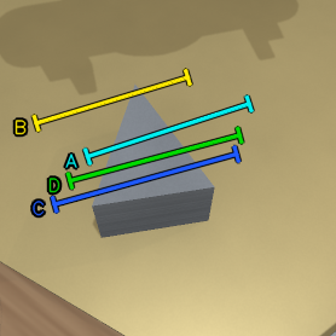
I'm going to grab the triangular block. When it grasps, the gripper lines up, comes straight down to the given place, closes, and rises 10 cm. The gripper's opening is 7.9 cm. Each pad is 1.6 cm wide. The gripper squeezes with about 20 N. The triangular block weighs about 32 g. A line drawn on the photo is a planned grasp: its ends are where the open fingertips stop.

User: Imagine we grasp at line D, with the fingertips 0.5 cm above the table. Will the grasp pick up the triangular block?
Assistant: Yes
